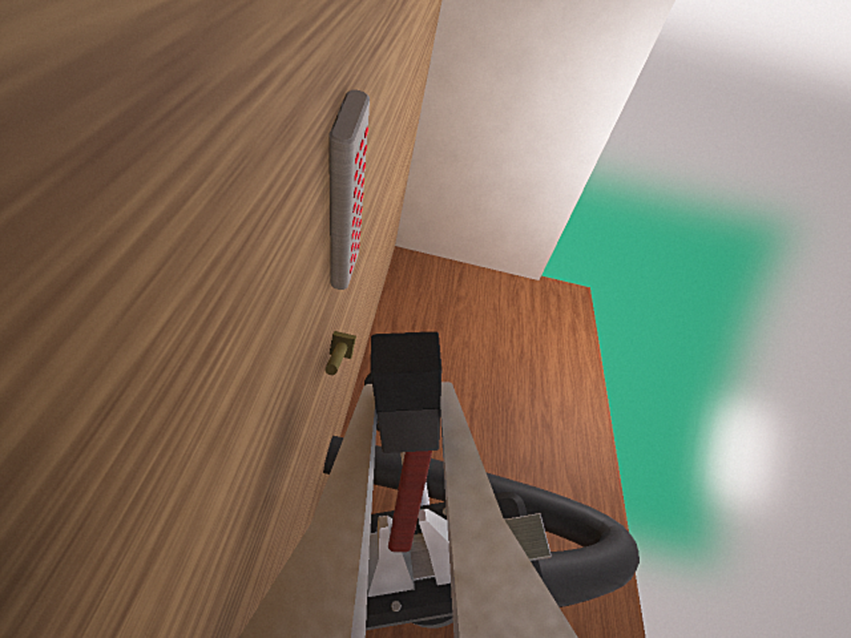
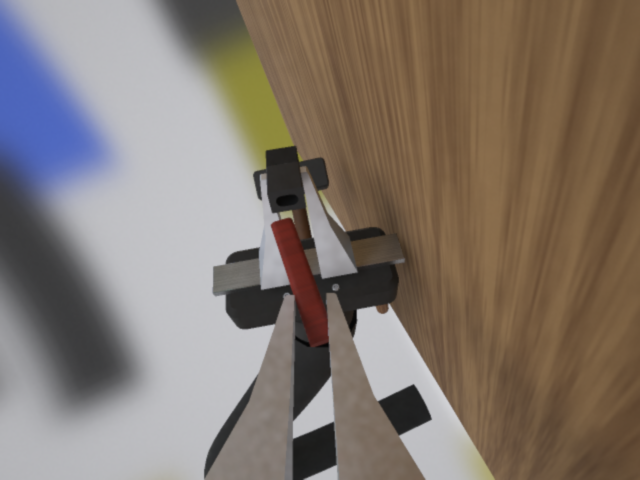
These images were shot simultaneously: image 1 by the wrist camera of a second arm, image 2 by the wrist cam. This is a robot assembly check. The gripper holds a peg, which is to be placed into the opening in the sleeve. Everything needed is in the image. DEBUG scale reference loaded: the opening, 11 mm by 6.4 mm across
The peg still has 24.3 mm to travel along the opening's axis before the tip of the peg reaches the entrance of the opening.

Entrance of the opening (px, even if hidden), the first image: (410, 432)
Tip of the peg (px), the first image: (419, 449)
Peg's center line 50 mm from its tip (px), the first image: (400, 541)
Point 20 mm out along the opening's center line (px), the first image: (412, 462)
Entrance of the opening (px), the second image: (287, 200)
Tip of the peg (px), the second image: (281, 222)
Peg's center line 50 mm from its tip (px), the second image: (320, 334)
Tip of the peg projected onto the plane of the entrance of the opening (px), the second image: (279, 189)
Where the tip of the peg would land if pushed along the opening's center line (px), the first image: (417, 412)
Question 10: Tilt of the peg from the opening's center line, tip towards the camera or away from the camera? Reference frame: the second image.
Towards
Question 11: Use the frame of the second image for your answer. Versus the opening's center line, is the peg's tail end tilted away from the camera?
Yes
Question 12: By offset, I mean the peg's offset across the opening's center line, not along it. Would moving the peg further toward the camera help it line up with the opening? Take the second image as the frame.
No
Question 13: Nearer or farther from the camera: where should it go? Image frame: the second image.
farther
